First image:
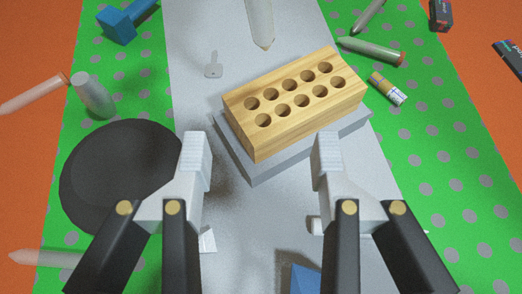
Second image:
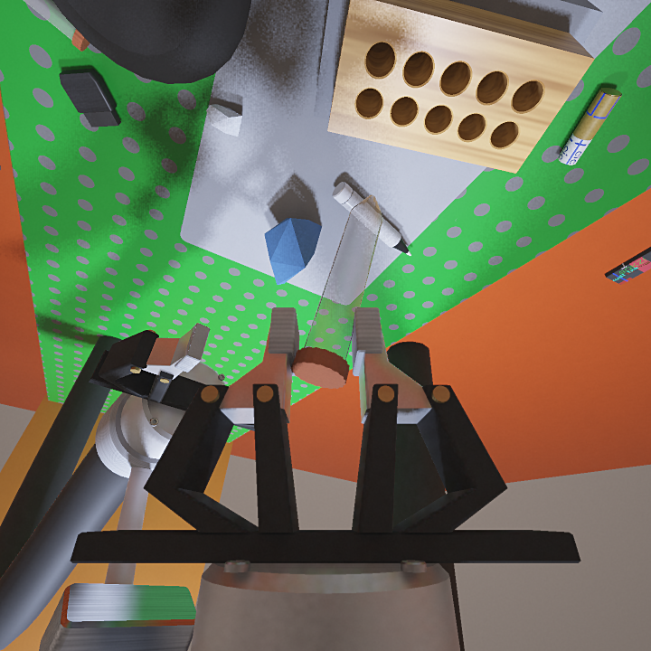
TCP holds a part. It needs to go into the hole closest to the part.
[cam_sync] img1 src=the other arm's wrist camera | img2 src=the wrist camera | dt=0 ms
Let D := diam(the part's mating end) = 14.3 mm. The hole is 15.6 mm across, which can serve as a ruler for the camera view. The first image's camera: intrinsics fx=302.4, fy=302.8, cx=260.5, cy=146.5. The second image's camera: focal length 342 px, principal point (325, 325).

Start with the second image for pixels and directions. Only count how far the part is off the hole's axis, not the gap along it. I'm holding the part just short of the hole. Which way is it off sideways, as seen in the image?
Right.
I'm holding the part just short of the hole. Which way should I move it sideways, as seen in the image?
Left.
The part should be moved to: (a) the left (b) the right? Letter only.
a
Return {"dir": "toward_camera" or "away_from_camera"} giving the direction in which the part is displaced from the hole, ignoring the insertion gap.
{"dir": "away_from_camera"}
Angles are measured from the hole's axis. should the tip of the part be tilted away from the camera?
yes
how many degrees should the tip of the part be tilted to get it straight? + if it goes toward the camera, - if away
-2°
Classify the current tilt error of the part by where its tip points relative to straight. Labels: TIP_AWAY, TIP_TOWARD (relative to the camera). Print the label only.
TIP_TOWARD
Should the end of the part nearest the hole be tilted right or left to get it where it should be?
left
